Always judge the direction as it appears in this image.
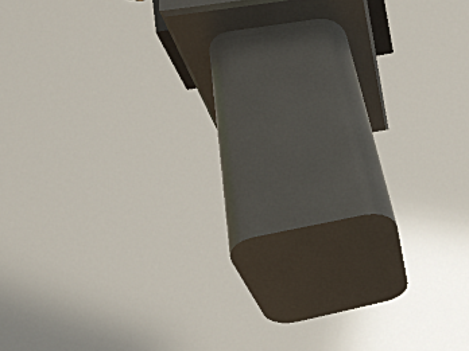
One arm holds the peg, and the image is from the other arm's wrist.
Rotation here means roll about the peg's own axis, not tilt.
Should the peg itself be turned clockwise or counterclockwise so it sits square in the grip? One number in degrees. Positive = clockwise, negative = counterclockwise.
-1.6
